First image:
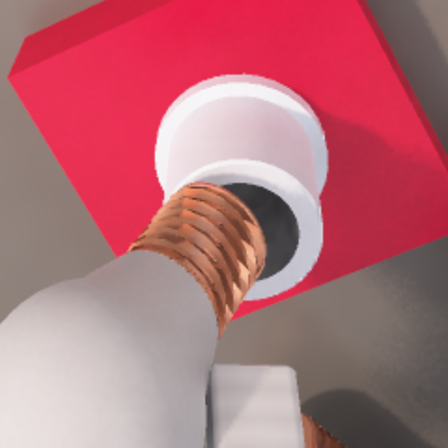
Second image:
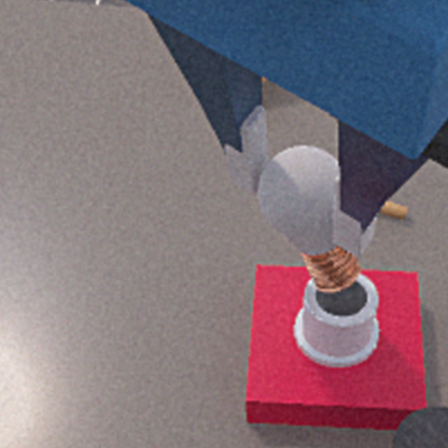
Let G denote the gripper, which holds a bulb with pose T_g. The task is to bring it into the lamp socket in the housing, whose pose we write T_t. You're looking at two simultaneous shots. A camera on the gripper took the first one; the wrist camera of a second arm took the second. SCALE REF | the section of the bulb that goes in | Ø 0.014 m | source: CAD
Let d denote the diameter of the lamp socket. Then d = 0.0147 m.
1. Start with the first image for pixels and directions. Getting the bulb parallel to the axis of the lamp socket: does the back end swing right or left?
Right
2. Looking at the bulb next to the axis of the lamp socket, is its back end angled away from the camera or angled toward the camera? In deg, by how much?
Away, 1°
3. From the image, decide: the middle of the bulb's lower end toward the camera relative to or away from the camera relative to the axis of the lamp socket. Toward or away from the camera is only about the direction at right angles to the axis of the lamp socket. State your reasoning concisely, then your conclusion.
The first image: leading end at (217, 230), lamp socket at (241, 233)
The second image: leading end at (337, 277), lamp socket at (341, 296)
Let g be the gap along the axis, d the offset away from the first image's camera, and s the offset to the right in the first image
s ≈ -3.1 mm
In the first image it looks -0.2 mm out along the axis: 0.62 g + 0.78 d + 0.01 s = -0.2
In the second image it looks 5.1 mm out along the axis: 0.64 g - 0.72 d - 0.29 s = 5.1
Solving: g = 3.3 mm, d = -2.9 mm
So: Toward
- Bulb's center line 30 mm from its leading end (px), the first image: (80, 422)
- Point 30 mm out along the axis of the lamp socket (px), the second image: (351, 220)
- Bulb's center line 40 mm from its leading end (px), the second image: (288, 157)
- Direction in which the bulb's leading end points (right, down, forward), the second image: [0.37, 0.69, 0.62]
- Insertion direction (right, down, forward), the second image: [0.00, 0.57, 0.82]
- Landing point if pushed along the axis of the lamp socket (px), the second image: (336, 284)
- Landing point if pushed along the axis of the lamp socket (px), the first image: (217, 212)
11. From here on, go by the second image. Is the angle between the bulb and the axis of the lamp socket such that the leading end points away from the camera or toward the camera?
Toward
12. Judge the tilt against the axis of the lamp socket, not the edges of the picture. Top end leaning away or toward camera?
away
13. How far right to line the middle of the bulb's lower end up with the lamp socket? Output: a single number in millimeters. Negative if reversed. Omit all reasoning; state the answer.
1.7
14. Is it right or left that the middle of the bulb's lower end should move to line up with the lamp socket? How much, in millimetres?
Right, 1.7 mm
